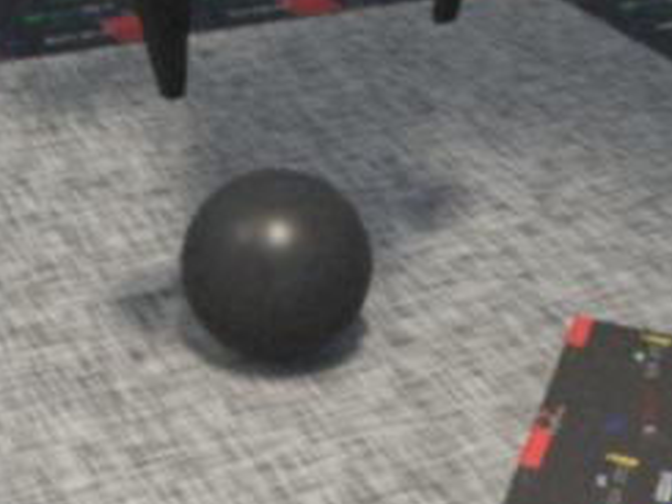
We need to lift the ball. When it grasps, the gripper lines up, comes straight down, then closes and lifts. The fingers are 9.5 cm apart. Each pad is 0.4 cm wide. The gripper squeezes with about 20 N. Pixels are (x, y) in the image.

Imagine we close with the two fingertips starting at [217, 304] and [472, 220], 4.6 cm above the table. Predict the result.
The fingers miss it, and close on air.
